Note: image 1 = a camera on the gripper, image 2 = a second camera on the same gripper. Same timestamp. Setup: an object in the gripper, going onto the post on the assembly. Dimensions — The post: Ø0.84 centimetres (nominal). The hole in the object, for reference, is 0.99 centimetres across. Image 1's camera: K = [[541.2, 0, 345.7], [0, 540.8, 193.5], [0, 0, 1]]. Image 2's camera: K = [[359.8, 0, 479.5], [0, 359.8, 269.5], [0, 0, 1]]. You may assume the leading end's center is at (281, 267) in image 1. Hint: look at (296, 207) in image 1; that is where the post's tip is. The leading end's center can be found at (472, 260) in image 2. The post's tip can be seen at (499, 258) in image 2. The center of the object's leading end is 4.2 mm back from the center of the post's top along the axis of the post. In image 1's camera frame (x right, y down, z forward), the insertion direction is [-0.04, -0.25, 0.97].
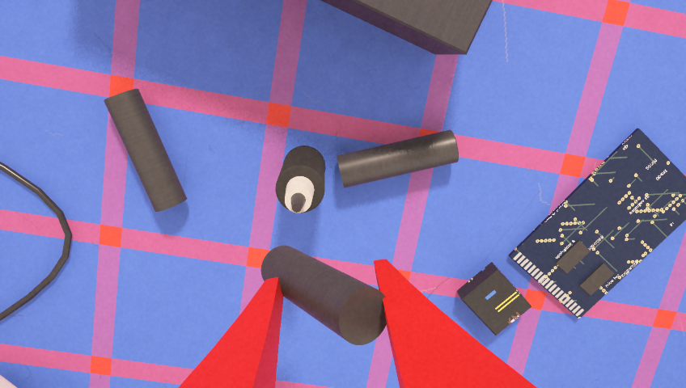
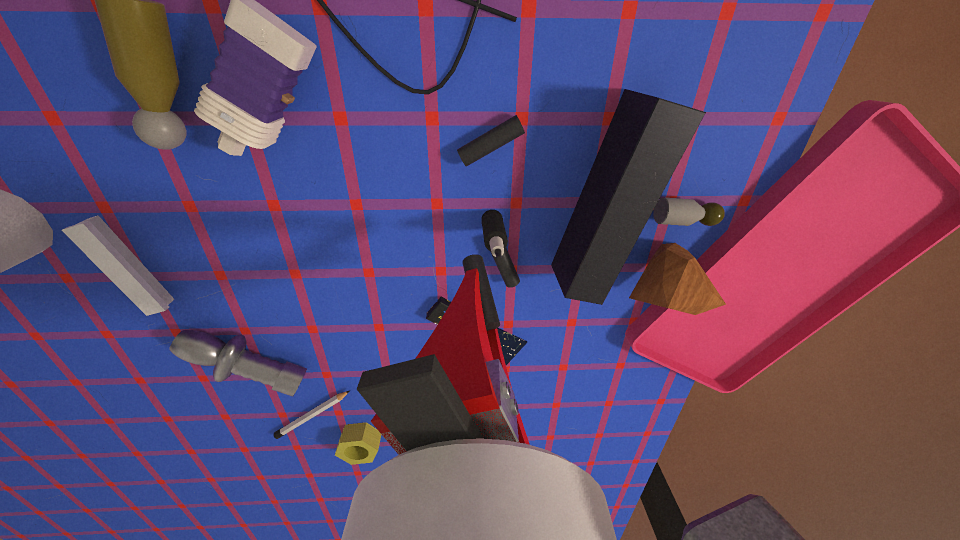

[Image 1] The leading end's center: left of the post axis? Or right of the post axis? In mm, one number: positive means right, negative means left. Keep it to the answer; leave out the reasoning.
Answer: -0.9

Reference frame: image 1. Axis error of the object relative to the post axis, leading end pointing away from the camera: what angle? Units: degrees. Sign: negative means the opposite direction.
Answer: +12

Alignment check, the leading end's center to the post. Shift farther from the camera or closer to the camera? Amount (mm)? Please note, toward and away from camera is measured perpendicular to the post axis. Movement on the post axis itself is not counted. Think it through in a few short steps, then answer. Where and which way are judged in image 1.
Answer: Image 1: leading end at (281, 267), post at (296, 207)
Image 2: leading end at (472, 260), post at (499, 258)
Let g be the gap along the axis, d the offset away from image 1's camera, and s the offset to the right in image 1
s ≈ -0.9 mm
In image 1 it looks 16.2 mm out along the axis: 0.28 g + 0.96 d + 0.01 s = 16.2
In image 2 it looks -1.7 mm out along the axis: 0.51 g - 0.19 d + 0.84 s = -1.7
Solving: g = 4.0 mm, d = 15.7 mm
So: closer, 15.7 mm
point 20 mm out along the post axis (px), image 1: (292, 231)
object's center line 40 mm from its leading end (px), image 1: (361, 314)
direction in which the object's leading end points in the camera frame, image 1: [-0.50, -0.12, 0.86]
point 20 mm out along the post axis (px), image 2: (502, 276)
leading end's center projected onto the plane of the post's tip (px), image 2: (472, 256)
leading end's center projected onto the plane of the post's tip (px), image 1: (282, 261)

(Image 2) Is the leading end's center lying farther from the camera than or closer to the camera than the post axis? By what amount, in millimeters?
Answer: closer, 3.3 mm

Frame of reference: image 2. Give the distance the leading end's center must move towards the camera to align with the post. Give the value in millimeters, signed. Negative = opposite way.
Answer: -3.3

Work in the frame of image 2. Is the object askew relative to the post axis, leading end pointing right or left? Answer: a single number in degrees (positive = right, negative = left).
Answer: -7

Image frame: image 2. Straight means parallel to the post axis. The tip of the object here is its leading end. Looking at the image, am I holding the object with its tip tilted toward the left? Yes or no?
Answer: Yes
